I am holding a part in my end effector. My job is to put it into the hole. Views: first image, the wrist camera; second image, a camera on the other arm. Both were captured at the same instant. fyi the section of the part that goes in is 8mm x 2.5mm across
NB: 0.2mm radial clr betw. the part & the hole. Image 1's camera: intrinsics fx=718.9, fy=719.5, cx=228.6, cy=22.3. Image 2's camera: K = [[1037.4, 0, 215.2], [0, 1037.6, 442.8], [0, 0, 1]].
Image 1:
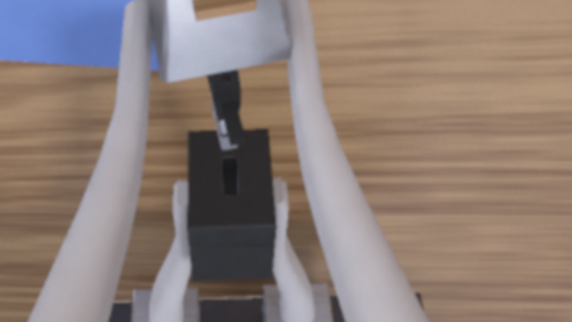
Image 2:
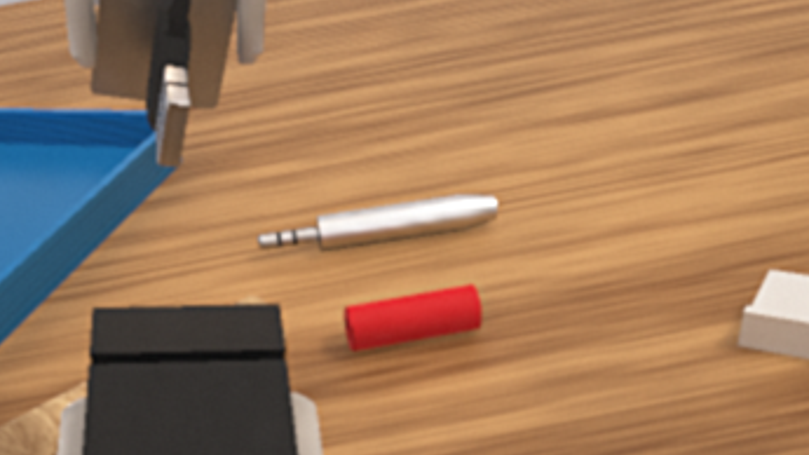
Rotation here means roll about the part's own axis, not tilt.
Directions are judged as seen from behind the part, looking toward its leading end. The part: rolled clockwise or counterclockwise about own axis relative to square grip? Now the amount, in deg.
counterclockwise, 10.3°
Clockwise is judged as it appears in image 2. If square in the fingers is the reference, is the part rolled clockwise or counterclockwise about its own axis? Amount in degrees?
clockwise, 10.3°
